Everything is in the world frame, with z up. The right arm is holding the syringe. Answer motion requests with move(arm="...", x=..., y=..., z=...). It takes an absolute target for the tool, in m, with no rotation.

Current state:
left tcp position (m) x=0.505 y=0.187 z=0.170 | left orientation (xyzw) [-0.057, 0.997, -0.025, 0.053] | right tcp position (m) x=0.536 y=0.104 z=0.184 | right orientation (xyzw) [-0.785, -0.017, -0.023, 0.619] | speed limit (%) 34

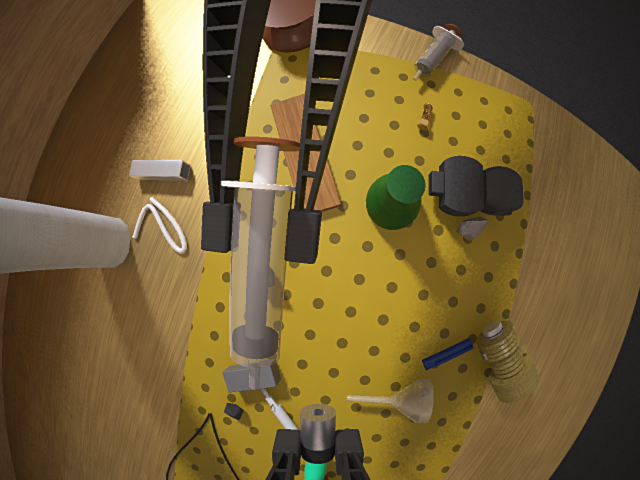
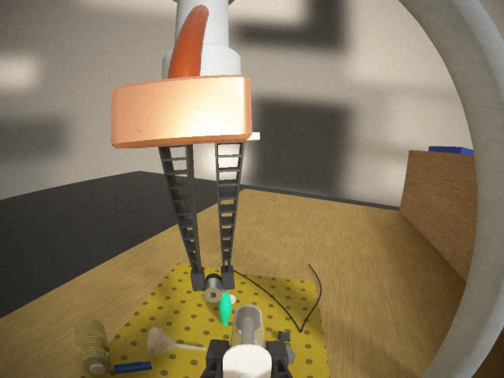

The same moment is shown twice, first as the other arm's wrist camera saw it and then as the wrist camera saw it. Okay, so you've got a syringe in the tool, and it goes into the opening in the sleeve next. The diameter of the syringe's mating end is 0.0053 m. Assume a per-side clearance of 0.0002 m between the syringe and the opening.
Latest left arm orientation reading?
[-0.057, 0.997, -0.025, 0.053]
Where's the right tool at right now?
x=0.536 y=0.104 z=0.184
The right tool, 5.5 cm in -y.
move(arm="right", x=0.536, y=0.049, z=0.184)
